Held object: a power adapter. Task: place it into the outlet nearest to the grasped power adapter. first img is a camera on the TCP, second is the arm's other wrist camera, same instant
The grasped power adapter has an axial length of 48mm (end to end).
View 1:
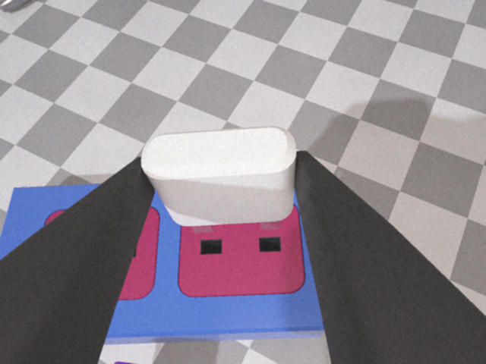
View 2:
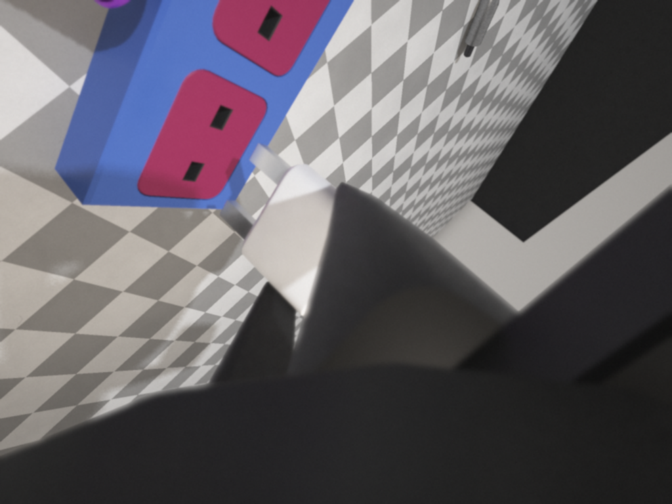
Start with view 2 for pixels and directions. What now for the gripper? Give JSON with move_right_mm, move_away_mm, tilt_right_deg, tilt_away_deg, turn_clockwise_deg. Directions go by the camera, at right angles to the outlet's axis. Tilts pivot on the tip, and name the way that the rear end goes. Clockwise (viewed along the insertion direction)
{"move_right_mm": 0.0, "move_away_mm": -0.1, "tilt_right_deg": -2, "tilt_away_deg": 0, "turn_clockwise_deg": 0}
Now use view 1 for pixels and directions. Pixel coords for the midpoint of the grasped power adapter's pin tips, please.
(237, 225)
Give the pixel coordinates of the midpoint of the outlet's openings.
(240, 245)
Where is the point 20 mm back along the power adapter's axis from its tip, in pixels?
(230, 199)
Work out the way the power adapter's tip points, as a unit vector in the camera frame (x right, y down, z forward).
[0.08, 0.48, 0.87]
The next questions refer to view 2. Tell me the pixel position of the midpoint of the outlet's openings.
(207, 145)
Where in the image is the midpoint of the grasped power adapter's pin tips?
(241, 180)
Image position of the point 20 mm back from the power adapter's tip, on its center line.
(281, 217)
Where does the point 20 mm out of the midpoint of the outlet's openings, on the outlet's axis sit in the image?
(242, 181)
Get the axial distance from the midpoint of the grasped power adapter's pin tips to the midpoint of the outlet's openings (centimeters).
1.94
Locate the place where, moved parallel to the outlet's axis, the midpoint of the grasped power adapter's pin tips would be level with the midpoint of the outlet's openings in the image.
(207, 146)
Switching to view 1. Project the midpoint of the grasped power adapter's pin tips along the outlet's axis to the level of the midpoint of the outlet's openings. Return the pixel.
(240, 245)
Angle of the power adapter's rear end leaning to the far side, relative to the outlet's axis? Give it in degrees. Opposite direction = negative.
0.6
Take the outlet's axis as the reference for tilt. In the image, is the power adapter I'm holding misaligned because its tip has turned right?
Yes
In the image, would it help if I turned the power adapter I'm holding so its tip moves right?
No
